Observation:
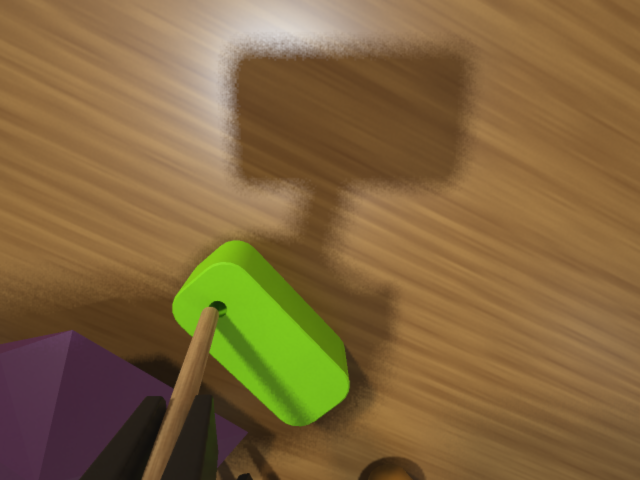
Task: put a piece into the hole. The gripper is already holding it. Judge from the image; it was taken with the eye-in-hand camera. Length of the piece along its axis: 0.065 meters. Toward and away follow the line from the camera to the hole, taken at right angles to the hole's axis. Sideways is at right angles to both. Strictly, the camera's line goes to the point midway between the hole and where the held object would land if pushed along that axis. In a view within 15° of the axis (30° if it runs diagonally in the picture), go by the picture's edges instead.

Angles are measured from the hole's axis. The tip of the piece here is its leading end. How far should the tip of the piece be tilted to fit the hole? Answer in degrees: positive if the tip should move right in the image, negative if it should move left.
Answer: +4°
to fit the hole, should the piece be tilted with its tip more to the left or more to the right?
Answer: right
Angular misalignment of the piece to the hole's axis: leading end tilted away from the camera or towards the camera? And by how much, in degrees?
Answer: away, 2°
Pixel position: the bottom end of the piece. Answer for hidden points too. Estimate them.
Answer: [210, 314]
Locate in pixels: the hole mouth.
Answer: [217, 309]
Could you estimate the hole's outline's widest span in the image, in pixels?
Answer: 18 px
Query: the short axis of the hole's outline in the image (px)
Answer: 16 px
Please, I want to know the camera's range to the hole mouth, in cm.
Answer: 14.1 cm
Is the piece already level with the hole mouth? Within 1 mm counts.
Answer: no
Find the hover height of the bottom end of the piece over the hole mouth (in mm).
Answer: 3.5 mm
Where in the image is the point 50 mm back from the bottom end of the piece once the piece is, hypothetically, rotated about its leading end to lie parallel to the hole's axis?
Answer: [153, 433]
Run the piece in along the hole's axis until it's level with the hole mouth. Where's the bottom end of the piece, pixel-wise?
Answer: [212, 309]
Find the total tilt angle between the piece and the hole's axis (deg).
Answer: 4°
